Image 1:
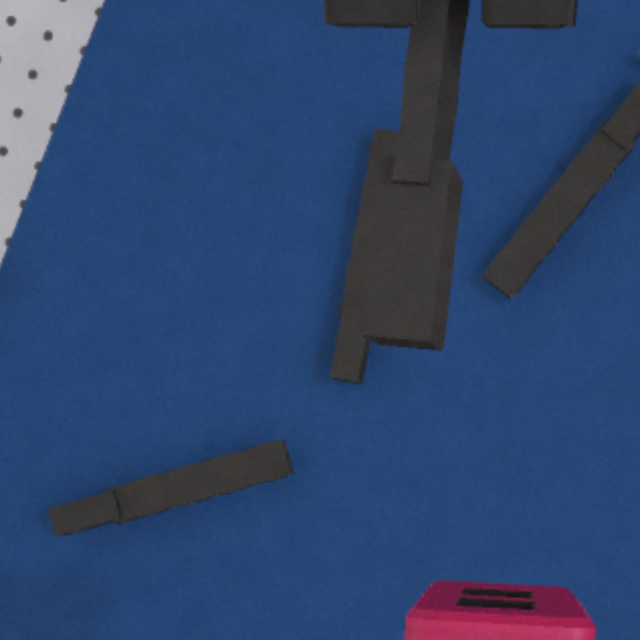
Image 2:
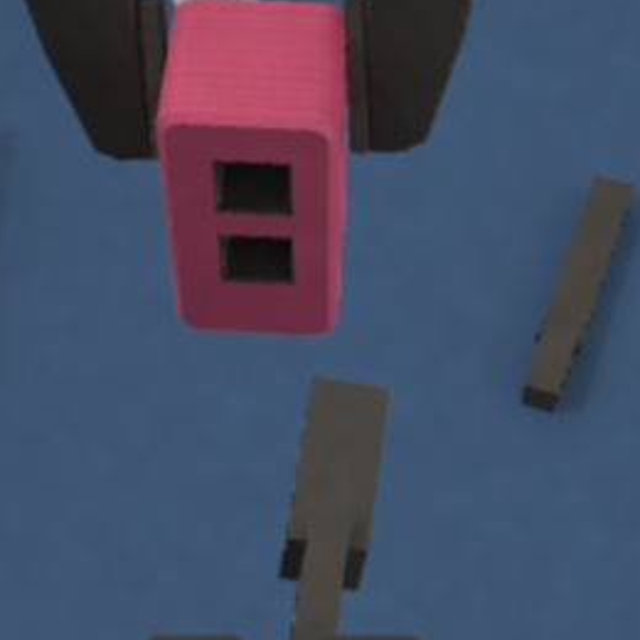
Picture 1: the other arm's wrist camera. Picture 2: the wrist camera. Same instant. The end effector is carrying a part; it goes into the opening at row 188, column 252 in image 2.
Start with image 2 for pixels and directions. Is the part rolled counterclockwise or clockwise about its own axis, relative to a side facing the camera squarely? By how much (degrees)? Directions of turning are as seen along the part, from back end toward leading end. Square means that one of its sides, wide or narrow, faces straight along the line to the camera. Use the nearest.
2° clockwise

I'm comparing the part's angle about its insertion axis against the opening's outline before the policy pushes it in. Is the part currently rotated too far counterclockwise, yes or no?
No.

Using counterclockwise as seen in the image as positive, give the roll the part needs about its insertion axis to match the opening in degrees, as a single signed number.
7

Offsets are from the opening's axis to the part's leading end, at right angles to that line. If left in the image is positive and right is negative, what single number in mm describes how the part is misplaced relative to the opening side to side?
-12.4 mm

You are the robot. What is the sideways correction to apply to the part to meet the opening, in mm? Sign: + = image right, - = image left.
-12.4 mm

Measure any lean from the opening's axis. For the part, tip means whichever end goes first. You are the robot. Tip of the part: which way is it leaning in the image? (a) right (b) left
a
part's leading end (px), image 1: (402, 343)
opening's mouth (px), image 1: (497, 603)
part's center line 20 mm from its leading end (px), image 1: (422, 168)
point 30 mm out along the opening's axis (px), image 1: (510, 343)
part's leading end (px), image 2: (346, 403)
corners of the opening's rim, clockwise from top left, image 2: (214, 162), (288, 166), (289, 214), (218, 210)
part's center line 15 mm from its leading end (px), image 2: (328, 522)
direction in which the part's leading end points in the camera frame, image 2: [0.10, -0.80, 0.59]
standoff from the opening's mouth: 29.5 mm
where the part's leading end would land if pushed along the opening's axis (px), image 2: (360, 194)
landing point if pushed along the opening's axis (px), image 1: (390, 597)
